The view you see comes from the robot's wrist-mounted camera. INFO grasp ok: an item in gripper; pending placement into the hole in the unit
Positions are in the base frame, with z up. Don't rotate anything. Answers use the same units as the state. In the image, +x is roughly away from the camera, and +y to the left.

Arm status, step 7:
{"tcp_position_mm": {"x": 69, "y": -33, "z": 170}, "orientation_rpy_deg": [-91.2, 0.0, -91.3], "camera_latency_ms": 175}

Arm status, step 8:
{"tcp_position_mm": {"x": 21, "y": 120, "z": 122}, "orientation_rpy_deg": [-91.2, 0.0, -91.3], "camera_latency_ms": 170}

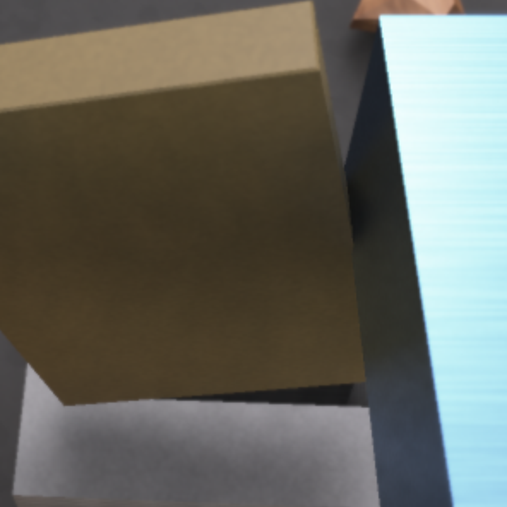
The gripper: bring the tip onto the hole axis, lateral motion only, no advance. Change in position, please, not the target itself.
{"x": 3, "y": -1, "z": 0}
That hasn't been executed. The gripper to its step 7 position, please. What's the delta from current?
{"x": 48, "y": -153, "z": 48}
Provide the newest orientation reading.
[-91.2, 0.0, -91.3]
